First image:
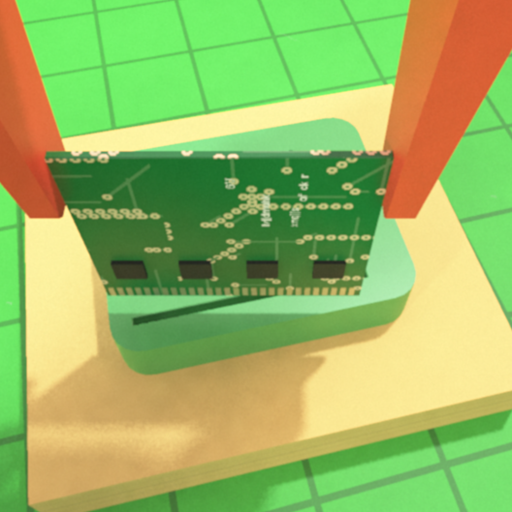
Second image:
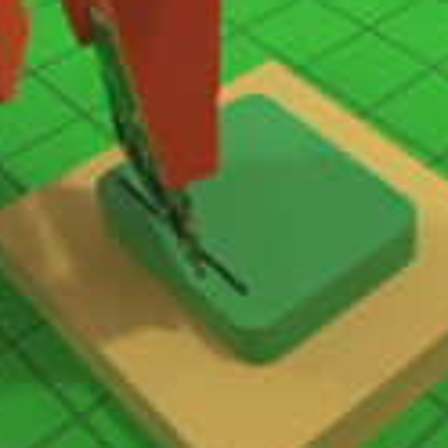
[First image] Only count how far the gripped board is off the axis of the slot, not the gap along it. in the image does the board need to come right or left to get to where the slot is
right

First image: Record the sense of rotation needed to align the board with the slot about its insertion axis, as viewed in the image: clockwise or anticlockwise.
anticlockwise

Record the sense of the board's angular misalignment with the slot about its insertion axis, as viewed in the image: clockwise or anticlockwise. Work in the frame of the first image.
clockwise

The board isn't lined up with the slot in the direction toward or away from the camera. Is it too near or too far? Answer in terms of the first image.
Too near

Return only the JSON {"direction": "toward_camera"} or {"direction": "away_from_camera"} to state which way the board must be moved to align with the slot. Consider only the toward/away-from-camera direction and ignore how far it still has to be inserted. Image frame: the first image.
{"direction": "away_from_camera"}

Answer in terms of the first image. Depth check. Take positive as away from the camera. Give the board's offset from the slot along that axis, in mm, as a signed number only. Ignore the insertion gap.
-2.5
